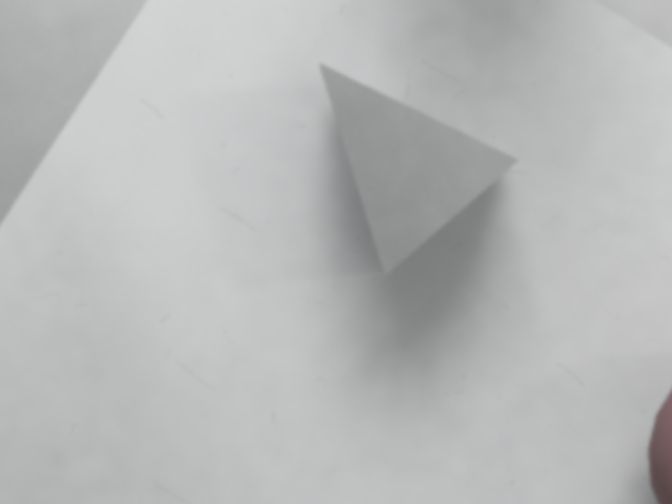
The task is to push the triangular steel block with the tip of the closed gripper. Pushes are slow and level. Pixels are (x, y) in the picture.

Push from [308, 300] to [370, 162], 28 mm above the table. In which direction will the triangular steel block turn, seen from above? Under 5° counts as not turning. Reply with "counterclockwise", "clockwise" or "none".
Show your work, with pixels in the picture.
In the picture, it goes mostly up.
The center of mass is at [407, 170].
The push's line passes left of the center of mass.
Pushing up, left of the center of mass, turns it clockwise.
Answer: clockwise
